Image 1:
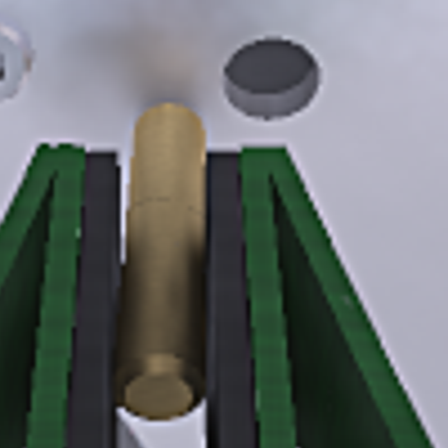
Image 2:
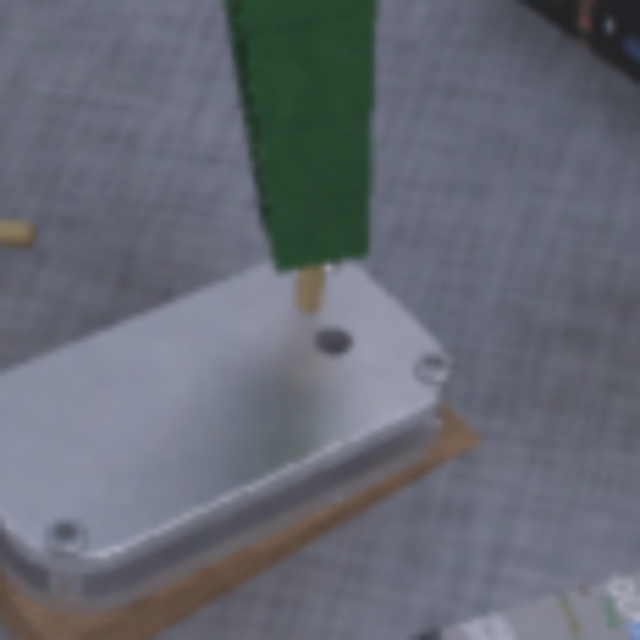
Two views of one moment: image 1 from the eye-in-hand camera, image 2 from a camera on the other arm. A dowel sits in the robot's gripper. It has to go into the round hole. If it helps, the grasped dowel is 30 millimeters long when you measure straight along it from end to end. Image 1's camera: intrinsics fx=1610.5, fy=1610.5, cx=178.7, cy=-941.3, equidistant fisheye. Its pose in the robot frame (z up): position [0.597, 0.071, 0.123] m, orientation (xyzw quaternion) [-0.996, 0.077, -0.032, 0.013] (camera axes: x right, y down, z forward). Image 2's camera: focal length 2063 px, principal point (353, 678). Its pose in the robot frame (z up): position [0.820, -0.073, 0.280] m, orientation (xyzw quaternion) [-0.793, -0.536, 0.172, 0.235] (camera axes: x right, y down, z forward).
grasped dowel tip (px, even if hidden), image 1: (169, 128)
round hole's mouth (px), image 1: (271, 79)
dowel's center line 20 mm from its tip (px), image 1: (162, 291)
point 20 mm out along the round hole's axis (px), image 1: (293, 234)
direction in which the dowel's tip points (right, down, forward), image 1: [0.01, 0.15, 0.99]
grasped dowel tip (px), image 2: (308, 308)
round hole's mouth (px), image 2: (333, 341)
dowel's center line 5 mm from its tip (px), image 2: (310, 284)
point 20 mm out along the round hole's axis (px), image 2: (343, 246)
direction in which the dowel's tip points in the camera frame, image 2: [-0.08, 0.63, 0.77]
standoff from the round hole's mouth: 1.6 mm
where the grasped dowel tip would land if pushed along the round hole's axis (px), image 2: (307, 315)
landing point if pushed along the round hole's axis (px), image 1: (169, 117)

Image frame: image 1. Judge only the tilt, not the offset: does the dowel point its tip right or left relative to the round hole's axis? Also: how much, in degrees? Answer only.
1 degree right

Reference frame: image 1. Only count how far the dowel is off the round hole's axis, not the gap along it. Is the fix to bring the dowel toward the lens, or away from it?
Toward the lens, 2.5 mm.

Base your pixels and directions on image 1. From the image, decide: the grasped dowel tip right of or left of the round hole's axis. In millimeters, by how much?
6.9 mm left

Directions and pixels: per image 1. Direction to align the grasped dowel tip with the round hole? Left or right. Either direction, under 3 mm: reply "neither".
right
